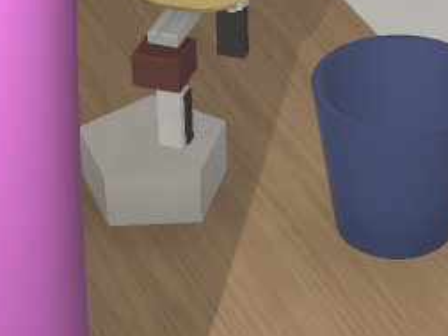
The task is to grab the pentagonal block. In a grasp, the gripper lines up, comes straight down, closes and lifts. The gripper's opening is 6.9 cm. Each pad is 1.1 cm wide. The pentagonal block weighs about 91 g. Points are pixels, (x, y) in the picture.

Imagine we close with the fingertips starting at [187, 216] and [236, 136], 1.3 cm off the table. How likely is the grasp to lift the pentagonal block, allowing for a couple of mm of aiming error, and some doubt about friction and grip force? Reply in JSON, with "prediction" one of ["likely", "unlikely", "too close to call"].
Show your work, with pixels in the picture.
Way in: clear.
The fingers overlap it by 1.6 cm from their tips.
Width at the pads: 4.8 cm
Once gripped, the pads press on it about 20° from head-on.
Weight: about 91 g
Center of mass: [153, 162], 3.0 cm horizontally from the middle of where it's gripped
The pads can hold that.
Answer: {"prediction": "likely"}
